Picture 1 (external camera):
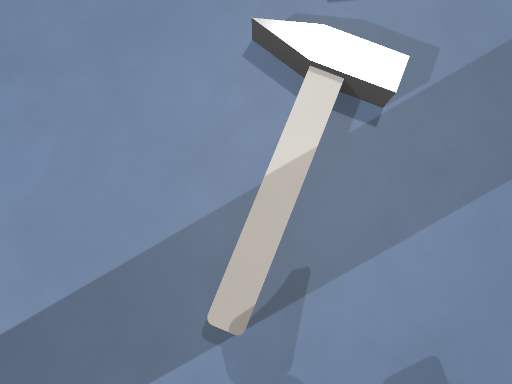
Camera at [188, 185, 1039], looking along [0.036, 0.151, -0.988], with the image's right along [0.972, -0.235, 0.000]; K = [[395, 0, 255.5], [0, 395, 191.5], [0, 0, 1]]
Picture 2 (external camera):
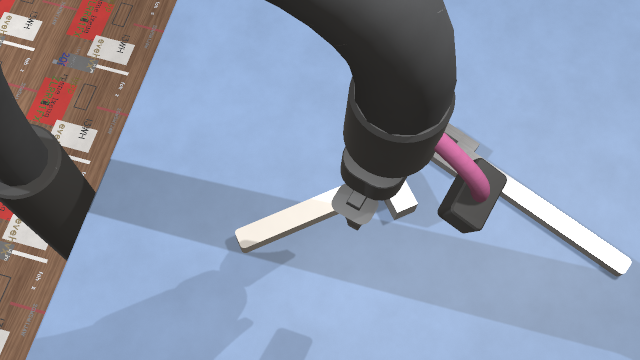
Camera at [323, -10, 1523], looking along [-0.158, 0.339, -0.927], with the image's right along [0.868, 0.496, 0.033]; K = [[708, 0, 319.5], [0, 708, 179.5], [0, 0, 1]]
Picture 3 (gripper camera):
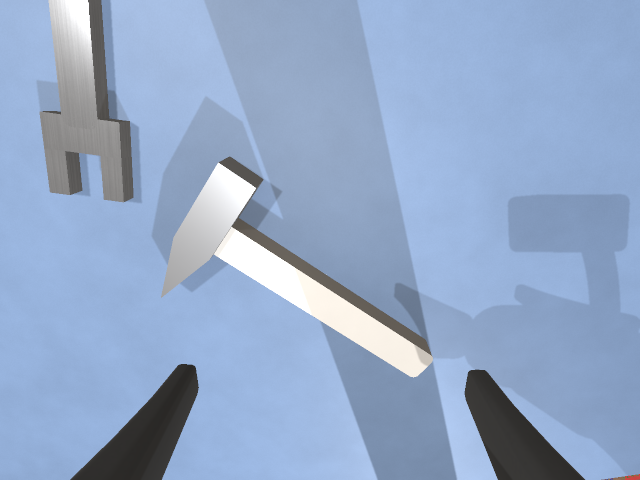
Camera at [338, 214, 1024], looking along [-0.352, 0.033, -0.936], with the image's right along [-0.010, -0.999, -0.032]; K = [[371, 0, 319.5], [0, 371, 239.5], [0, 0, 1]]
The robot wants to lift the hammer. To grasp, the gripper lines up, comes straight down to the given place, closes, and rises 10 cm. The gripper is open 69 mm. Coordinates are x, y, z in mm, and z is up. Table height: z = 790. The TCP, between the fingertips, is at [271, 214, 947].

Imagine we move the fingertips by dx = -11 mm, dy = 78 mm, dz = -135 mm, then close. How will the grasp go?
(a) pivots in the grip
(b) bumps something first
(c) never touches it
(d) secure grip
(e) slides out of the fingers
e

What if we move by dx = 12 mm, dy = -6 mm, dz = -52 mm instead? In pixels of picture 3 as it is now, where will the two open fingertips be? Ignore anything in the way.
[255, 255] and [440, 257]

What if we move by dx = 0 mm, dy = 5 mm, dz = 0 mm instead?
[179, 377] and [446, 382]

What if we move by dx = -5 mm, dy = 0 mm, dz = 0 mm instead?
[199, 392] and [464, 398]

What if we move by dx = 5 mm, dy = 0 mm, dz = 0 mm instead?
[195, 362] and [468, 367]
